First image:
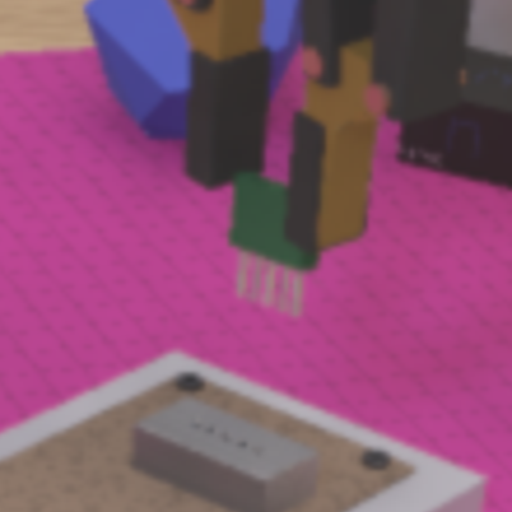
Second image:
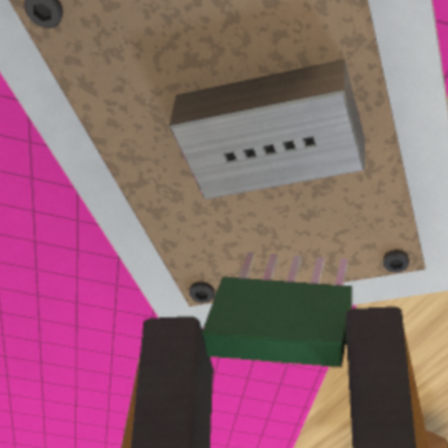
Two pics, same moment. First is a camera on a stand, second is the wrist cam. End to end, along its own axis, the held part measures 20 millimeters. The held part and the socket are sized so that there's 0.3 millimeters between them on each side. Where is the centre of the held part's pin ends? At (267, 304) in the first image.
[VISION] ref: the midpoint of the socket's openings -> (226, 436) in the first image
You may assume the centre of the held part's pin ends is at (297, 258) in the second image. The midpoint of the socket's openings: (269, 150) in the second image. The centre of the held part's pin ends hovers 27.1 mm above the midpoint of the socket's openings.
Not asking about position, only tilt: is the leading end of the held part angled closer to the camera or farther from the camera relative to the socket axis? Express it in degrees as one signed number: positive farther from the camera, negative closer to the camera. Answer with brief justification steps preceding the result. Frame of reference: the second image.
If it were straight, the held part would be seen about 45° from end-on
It's seen about 38° from end-on
Its rear end leans 45 - 38 = 7° closer to the camera, so its leading end points farther from the camera
=> +7
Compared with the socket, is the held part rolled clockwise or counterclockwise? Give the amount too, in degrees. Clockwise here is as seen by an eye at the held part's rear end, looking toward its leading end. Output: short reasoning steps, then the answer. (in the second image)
Across its leading end, its midline runs from (247, 254) to (347, 262)
Matched to the socket, that would run from (250, 263) to (346, 252)
So it's rolled about 12° clockwise
=> clockwise, 12°
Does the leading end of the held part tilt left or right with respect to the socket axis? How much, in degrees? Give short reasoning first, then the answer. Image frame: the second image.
Leading end at (297, 258)
20 mm back along its center line: (272, 349)
If it were straight, that would be at (290, 364)
The difference has a component of 19.6 px left
At about 7.53 px/mm, that's 19.6 / 7.53 = 2.6 mm
Its rear end leans asin(2.6 / 20) = 7° that way, so its leading end points right
=> right, 7°
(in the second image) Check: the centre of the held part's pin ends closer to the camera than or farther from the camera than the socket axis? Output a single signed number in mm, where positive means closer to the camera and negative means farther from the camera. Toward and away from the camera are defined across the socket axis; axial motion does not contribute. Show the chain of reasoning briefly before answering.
The second image: leading end at (297, 258), socket at (269, 150)
The first image: leading end at (267, 304), socket at (226, 436)
Let g be the gap along the axis, d the offset away from the second image's camera, and s the offset to the right in the second image
s ≈ 5.8 mm
In the second image it looks 14.6 mm out along the axis: 0.61 g + 0.79 d - 0.03 s = 14.6
In the first image it looks 22.8 mm out along the axis: 0.9 g - 0.24 d - 0.37 s = 22.8
Solving: g = 27.1 mm, d = -2.2 mm
=> +2.2
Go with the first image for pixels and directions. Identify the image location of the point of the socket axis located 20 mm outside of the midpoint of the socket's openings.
(234, 332)
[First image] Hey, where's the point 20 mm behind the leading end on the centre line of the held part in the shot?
(280, 187)
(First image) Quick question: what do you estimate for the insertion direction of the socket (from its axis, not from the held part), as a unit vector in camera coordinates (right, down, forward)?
[-0.10, 0.80, 0.59]
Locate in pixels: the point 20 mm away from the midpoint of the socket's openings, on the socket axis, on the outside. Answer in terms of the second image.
(261, 232)
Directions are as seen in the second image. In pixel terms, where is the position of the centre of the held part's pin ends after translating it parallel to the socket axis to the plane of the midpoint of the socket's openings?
(305, 142)
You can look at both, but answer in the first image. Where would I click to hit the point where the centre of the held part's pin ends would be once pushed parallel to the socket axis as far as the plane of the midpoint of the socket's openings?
(254, 448)
